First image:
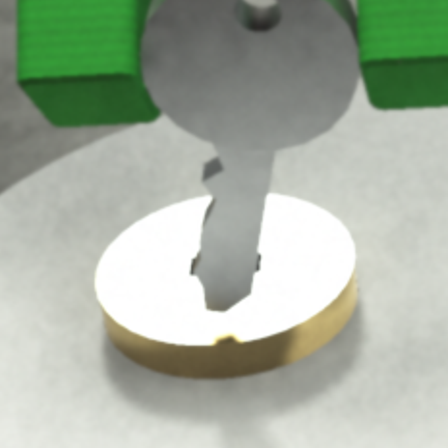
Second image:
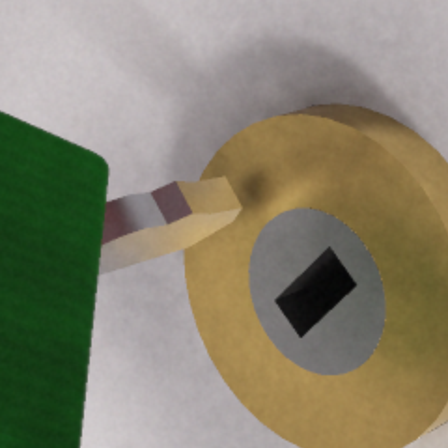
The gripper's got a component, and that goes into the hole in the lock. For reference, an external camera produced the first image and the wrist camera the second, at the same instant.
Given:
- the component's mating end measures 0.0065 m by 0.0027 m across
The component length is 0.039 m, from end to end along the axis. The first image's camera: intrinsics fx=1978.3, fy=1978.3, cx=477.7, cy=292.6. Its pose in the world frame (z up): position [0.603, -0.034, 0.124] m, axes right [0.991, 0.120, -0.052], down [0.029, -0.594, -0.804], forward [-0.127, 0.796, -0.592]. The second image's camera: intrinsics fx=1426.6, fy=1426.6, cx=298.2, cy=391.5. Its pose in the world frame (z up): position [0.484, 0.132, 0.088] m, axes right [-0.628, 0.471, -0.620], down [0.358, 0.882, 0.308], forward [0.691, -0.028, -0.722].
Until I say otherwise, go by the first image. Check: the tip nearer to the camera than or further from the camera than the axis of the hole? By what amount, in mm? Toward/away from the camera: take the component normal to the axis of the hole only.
Nearer, 8.9 mm
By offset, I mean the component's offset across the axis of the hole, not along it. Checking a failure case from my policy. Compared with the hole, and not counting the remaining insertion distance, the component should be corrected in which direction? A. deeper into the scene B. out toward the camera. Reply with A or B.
A
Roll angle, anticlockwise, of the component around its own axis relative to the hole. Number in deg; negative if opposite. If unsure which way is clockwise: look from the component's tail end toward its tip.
-1
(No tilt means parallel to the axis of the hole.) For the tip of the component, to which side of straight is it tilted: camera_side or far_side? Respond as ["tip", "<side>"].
["tip", "far_side"]
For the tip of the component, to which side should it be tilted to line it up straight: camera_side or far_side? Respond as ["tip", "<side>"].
["tip", "camera_side"]
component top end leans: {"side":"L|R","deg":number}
{"side":"R","deg":12}
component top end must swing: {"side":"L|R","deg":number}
{"side":"L","deg":12}
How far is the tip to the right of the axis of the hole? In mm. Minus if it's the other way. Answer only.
-1.5
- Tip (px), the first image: [216, 303]
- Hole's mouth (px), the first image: [225, 265]
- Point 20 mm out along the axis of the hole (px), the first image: [198, 92]
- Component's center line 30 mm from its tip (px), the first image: [251, 53]
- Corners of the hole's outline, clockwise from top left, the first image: [190, 257], [262, 252], [261, 273], [187, 277]
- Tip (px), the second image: [229, 199]
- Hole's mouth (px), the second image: [315, 292]
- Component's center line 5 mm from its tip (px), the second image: [170, 216]
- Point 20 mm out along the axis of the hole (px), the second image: [119, 375]
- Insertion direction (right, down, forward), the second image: [0.62, -0.31, 0.72]
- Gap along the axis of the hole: 1.9 mm
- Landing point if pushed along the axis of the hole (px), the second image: [246, 193]
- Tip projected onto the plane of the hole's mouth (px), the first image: [218, 319]
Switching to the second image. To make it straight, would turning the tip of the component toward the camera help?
No
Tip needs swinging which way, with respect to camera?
Away from the camera.
